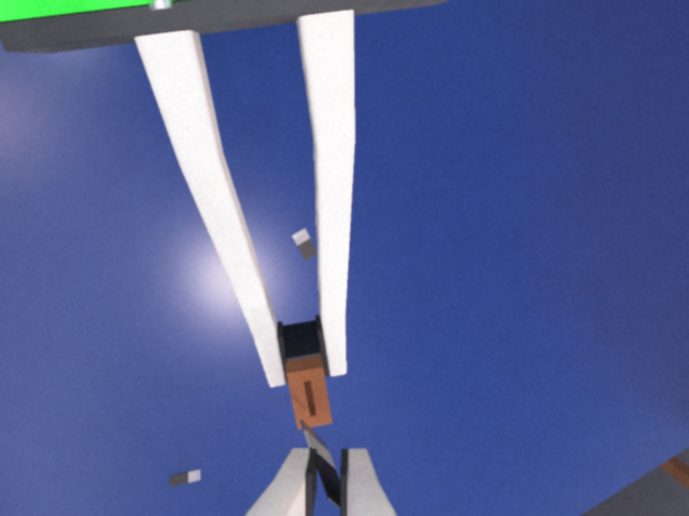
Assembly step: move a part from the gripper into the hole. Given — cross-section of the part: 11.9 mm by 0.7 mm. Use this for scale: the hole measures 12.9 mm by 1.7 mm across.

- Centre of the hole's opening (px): (310, 399)
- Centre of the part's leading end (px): (312, 431)
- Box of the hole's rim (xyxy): [304, 381, 316, 416]
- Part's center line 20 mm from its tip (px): (334, 489)
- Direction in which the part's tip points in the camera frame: [-0.31, -0.42, 0.85]
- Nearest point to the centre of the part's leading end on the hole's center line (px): (312, 418)
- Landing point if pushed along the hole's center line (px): (310, 412)

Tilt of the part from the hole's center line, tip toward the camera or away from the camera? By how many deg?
Away, 1 degree

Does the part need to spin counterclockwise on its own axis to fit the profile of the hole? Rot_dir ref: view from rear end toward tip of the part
No

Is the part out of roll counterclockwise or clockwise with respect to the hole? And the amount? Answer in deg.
Counterclockwise, 26 degrees

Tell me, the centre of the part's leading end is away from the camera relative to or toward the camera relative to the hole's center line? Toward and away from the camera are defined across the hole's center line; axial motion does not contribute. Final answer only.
Away

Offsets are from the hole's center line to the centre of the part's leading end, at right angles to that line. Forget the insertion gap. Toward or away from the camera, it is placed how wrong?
Too far away from the camera

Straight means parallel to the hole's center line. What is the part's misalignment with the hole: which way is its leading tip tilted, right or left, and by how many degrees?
Left, 10 degrees

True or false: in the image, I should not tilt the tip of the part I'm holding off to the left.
True

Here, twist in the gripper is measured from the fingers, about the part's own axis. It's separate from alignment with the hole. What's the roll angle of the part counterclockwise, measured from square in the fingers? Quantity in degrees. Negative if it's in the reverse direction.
32
